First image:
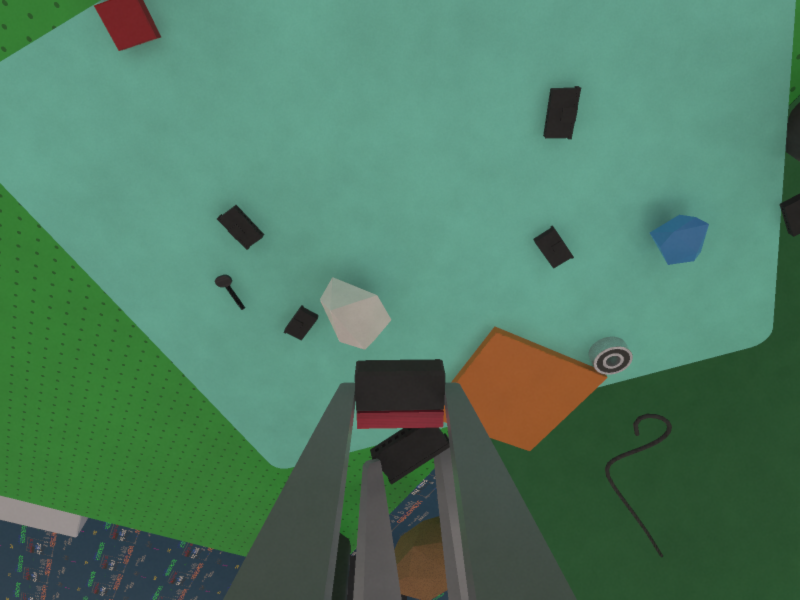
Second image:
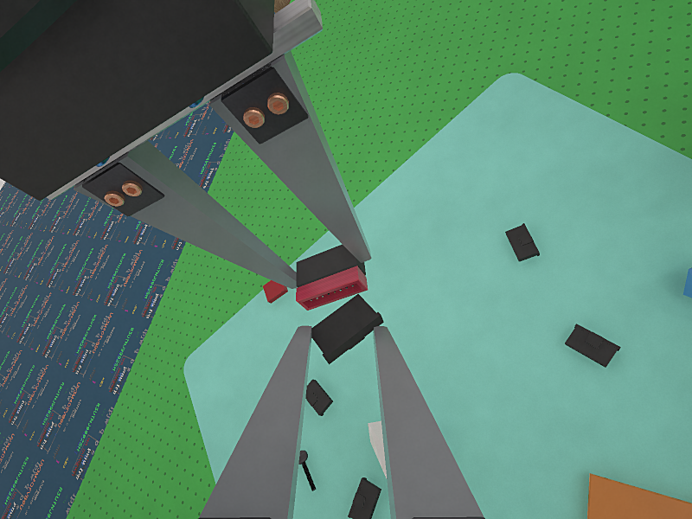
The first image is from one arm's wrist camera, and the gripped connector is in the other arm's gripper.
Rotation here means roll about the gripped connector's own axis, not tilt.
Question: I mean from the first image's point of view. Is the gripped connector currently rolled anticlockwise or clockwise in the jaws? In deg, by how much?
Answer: Clockwise, 20°
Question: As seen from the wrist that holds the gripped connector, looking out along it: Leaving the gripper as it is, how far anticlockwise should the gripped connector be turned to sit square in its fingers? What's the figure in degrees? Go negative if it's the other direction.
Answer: -20
